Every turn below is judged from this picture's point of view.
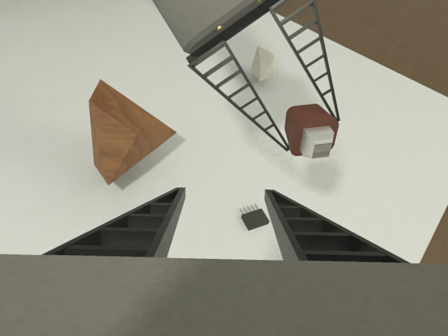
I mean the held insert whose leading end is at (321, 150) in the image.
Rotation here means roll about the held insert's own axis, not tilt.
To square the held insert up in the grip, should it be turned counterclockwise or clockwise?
counterclockwise
